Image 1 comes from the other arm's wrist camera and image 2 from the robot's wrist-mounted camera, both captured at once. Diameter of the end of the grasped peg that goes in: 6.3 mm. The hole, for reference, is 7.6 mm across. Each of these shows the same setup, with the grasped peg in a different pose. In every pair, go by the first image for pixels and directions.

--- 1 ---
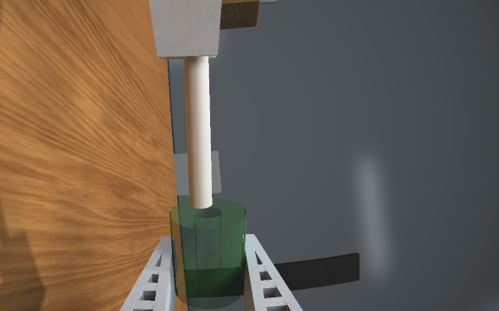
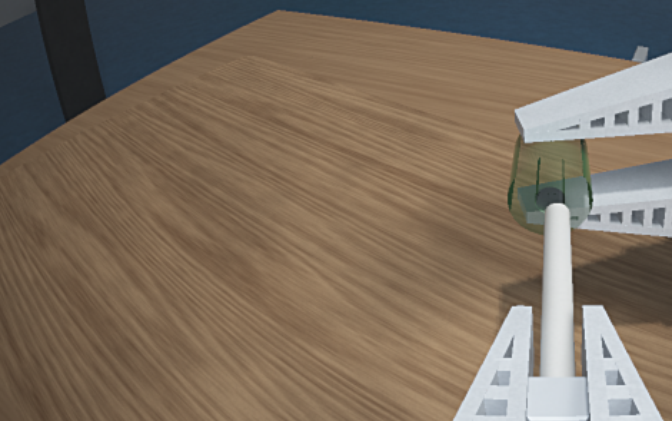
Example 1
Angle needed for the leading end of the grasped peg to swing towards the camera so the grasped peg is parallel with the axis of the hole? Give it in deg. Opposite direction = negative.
0
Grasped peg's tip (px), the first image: [200, 204]
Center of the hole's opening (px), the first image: [207, 212]
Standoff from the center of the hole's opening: 3.2 mm

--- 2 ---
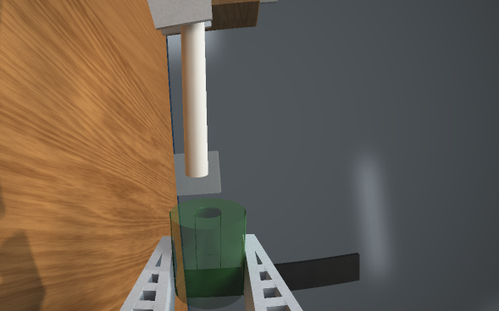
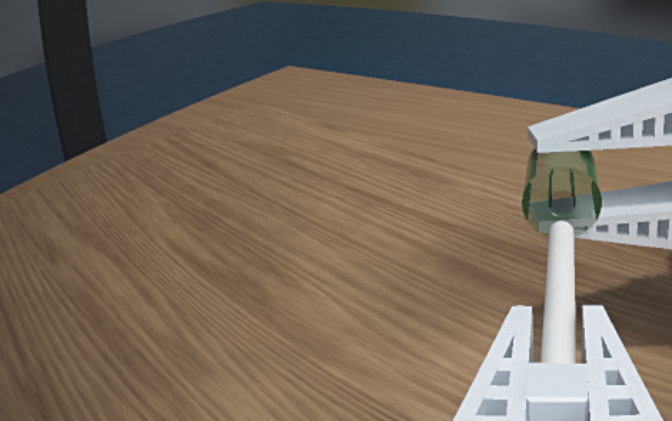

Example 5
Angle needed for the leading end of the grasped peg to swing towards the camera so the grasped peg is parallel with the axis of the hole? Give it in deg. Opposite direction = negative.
-1
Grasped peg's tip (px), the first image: [196, 174]
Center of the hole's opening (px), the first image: [207, 212]
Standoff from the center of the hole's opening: 11.5 mm

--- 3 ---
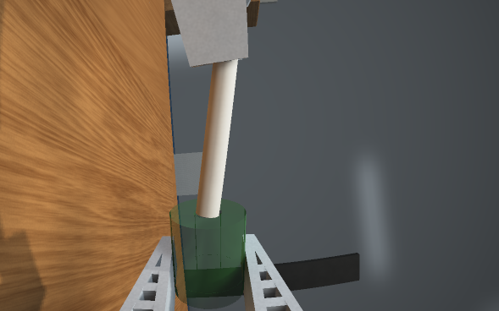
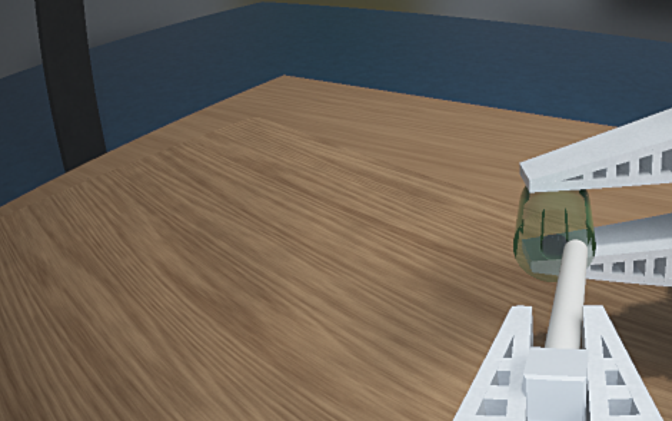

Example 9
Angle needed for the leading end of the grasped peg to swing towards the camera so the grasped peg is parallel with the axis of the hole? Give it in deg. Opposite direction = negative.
-5
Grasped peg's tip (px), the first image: [207, 213]
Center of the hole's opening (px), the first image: [207, 212]
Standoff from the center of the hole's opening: 2.0 mm

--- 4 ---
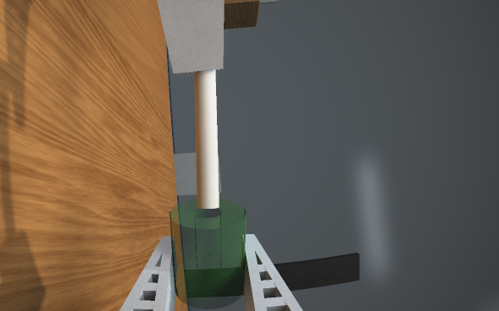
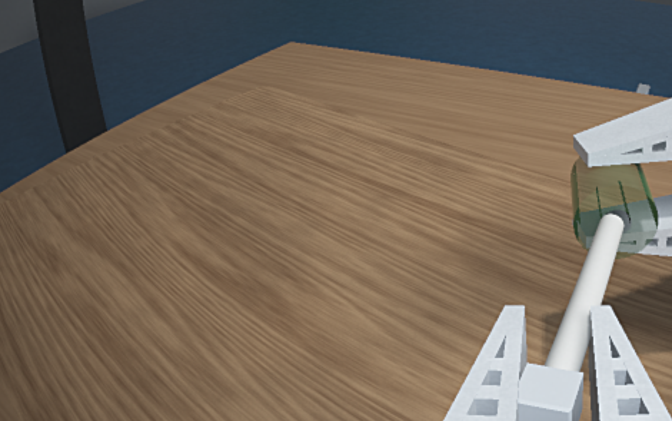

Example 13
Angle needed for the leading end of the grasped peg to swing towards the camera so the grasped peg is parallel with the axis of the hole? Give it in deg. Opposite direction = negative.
-15
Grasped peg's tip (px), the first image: [208, 207]
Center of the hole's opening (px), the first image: [207, 212]
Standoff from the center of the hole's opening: 0.9 mm

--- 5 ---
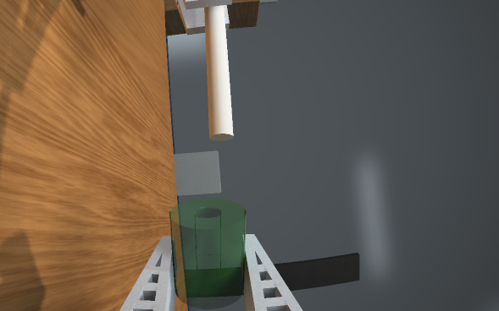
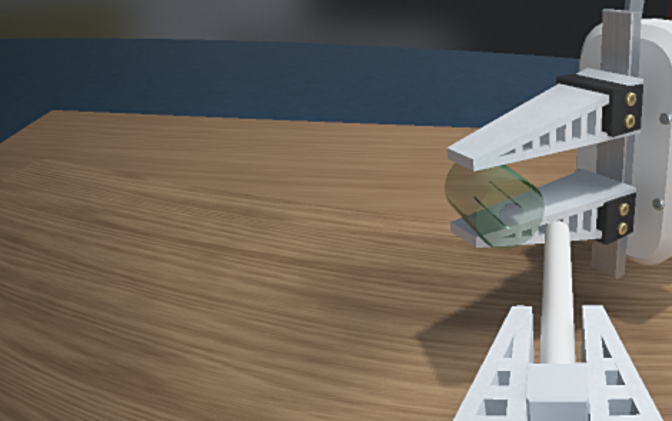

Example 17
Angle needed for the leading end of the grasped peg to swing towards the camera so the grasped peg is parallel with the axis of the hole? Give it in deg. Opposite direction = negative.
-30
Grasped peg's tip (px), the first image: [221, 137]
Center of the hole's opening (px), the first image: [207, 212]
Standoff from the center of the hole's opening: 22.2 mm

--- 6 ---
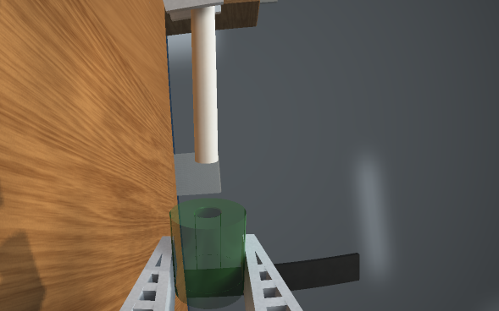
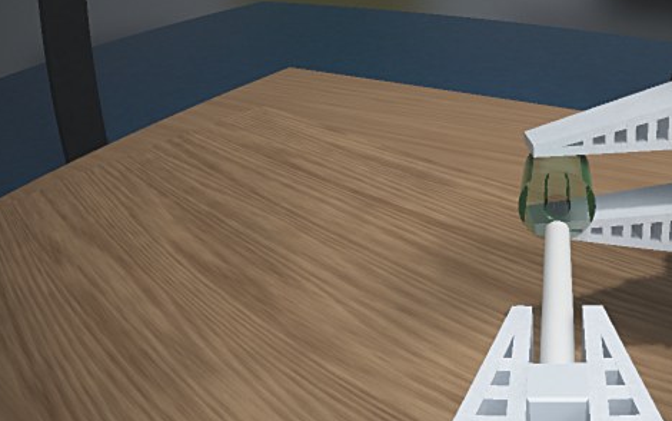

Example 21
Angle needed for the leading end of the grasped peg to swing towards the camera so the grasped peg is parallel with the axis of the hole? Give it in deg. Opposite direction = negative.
0
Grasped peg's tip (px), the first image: [206, 160]
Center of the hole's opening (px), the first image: [207, 212]
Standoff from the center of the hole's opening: 15.4 mm
